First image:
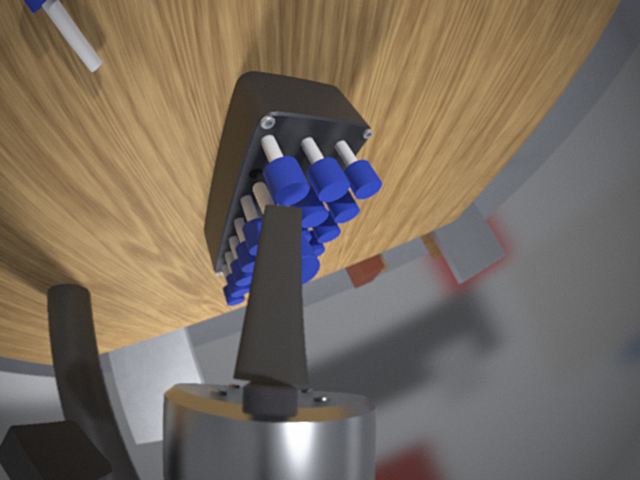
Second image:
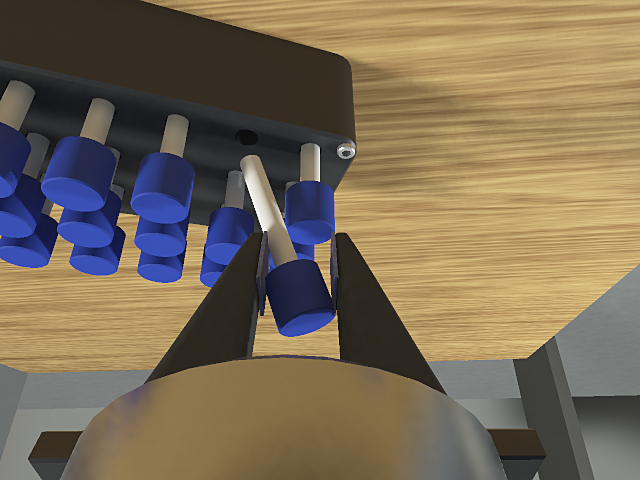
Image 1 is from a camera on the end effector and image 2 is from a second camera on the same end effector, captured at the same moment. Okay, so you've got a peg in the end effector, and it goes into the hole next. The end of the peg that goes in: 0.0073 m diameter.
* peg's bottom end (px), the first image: (259, 188)
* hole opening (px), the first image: (255, 173)
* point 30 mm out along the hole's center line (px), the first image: (271, 214)
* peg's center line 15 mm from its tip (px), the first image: (266, 203)
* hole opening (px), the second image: (246, 137)
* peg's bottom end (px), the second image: (250, 162)
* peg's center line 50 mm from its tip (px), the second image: (294, 285)
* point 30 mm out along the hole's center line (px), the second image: (239, 205)
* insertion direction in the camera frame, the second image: [-0.01, -0.87, 0.50]
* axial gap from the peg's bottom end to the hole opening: 12.9 mm
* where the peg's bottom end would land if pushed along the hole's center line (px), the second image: (252, 134)
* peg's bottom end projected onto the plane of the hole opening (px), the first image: (253, 171)
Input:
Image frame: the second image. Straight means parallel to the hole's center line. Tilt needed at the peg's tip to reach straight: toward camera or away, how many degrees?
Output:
Toward, 5°
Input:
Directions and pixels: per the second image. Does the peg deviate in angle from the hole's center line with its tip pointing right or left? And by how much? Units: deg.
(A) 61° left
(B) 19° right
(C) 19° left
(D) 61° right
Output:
C
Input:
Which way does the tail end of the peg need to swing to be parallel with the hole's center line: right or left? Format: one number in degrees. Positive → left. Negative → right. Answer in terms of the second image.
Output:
+19
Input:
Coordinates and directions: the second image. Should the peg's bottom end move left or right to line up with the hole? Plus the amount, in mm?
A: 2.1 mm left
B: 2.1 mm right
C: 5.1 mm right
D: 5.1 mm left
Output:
A
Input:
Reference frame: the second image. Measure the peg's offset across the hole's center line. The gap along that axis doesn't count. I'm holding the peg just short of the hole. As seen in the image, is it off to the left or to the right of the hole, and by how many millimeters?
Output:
To the right, 2.1 mm
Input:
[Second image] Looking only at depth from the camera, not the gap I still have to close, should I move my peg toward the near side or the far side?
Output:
Toward the far side.
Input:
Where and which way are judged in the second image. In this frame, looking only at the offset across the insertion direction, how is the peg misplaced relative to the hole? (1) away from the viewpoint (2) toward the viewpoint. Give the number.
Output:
2
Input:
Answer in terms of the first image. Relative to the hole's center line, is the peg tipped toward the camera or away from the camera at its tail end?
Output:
toward
